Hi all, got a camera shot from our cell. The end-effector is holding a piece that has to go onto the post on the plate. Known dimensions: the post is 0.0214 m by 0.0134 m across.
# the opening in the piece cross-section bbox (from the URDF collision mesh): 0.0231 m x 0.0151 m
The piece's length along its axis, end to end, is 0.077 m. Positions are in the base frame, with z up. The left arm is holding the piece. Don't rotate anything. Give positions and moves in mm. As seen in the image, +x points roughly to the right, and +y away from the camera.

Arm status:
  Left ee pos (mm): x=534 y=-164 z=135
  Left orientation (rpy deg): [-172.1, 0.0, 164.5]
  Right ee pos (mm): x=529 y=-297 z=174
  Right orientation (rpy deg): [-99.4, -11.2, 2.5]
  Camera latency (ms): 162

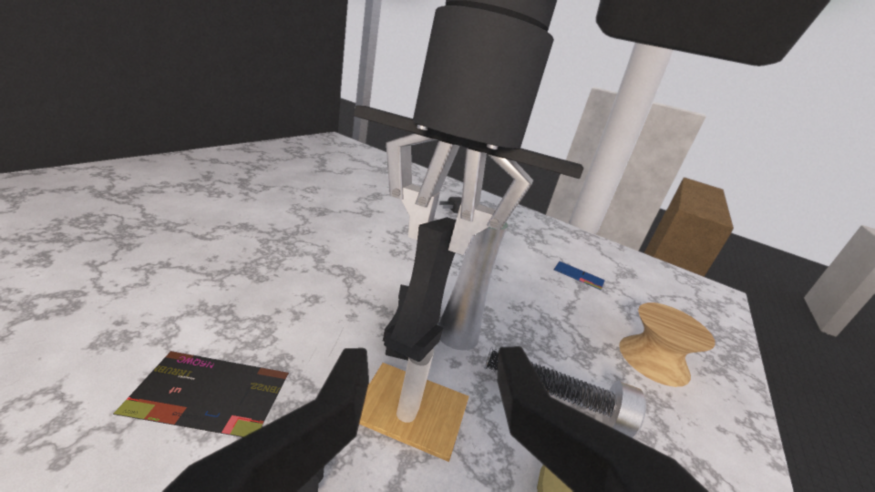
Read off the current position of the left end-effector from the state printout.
x=534 y=-164 z=135
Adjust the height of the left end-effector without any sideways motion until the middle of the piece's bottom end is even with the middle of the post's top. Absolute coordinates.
x=534 y=-164 z=123
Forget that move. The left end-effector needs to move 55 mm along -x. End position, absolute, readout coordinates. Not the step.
x=479 y=-164 z=135
